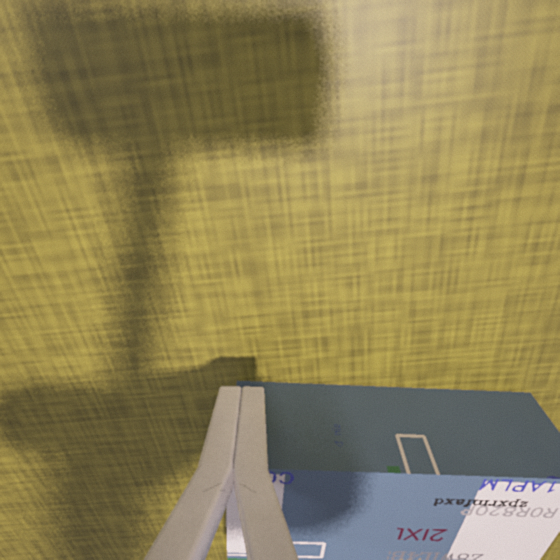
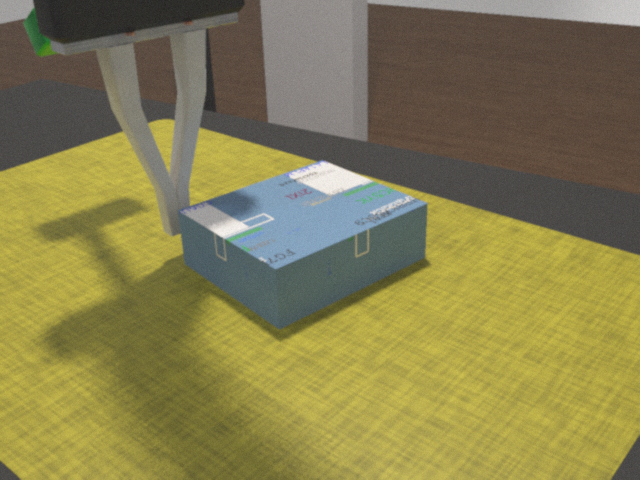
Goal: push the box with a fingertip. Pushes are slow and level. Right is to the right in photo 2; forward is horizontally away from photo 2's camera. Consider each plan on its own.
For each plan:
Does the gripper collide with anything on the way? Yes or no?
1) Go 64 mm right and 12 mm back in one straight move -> Yes
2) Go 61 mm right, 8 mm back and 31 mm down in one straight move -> Yes
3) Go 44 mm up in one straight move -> No
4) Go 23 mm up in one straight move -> No
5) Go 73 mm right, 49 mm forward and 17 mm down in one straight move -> Yes
